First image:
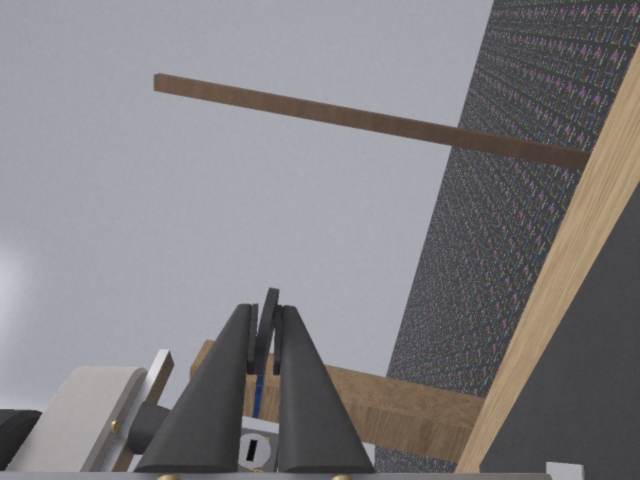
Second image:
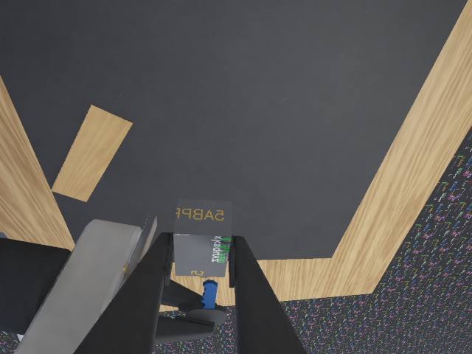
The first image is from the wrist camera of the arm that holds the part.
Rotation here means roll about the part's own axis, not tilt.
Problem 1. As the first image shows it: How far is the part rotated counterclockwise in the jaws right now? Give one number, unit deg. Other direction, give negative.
-8.3

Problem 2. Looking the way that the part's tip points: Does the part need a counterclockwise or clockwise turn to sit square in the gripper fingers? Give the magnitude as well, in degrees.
counterclockwise, 8.3 deg
